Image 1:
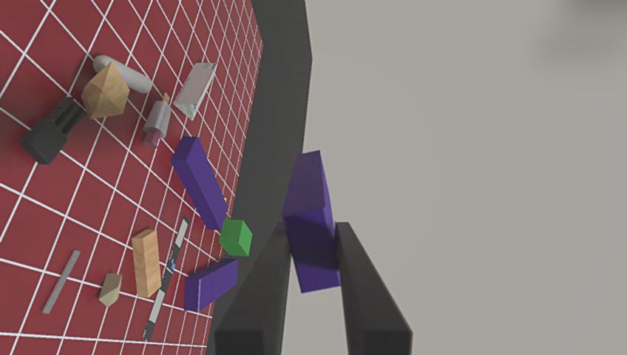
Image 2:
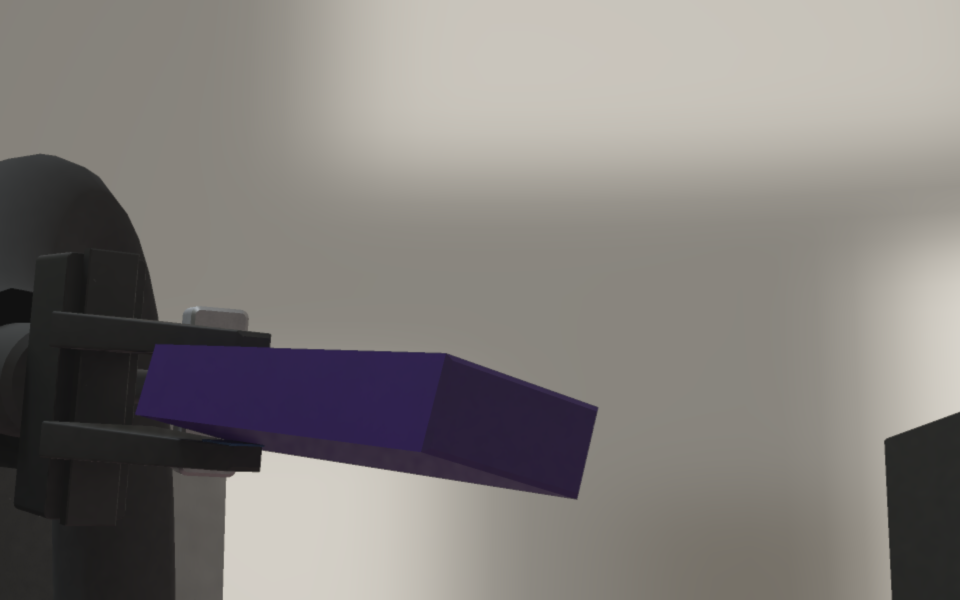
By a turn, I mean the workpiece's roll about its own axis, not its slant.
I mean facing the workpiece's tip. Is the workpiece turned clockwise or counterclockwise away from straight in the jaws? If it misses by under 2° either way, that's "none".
clockwise
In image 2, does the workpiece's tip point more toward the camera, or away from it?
toward
